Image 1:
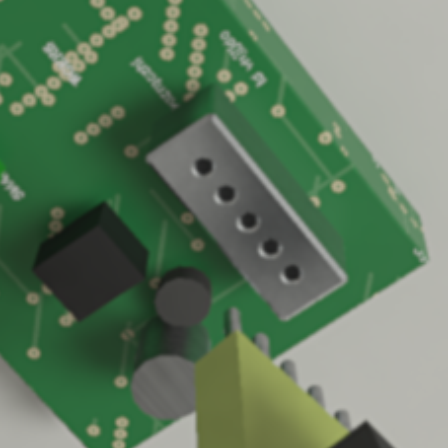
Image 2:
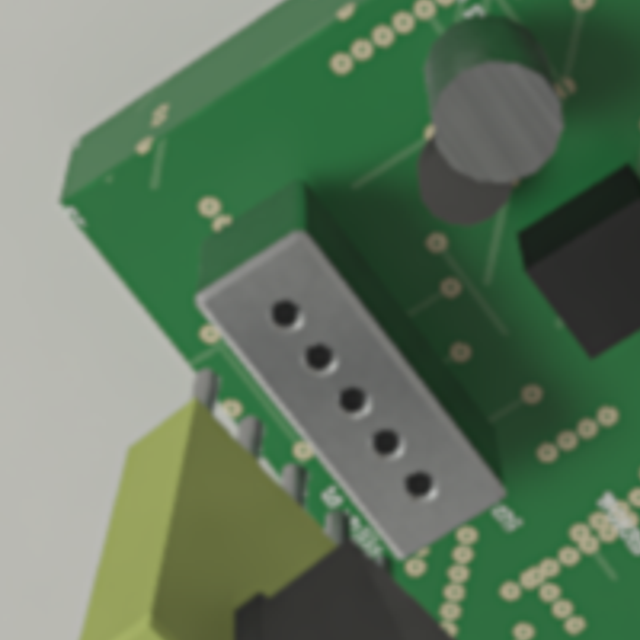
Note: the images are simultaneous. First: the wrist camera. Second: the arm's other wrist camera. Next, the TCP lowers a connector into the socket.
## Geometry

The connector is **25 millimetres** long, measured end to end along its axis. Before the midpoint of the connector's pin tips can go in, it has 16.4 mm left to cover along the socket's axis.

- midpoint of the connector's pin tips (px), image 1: (287, 366)
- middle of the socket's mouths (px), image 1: (248, 222)
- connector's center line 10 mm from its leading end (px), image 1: (297, 440)
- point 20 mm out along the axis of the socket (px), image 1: (244, 340)
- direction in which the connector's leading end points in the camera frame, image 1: [-0.09, -0.34, 0.94]
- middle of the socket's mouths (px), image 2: (353, 402)
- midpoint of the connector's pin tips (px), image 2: (295, 474)
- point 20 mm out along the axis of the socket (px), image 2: (362, 598)
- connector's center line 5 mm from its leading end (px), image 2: (289, 527)
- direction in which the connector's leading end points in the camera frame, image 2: [0.08, -0.28, 0.96]
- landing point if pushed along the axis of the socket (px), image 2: (295, 327)
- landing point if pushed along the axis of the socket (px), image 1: (285, 267)
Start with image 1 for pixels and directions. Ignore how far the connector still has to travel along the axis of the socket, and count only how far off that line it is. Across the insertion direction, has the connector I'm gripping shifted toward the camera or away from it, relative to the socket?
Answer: It has shifted away from the camera.
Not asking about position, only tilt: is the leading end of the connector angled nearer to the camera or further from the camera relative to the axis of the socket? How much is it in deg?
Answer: 0°
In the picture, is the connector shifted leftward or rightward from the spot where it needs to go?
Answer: It's shifted rightward.
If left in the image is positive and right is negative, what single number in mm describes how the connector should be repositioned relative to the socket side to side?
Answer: +3.5 mm
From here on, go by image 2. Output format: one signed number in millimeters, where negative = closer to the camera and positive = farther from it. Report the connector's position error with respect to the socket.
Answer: -5.1
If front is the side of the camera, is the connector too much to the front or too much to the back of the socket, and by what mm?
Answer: Too much to the front, 5.1 mm.
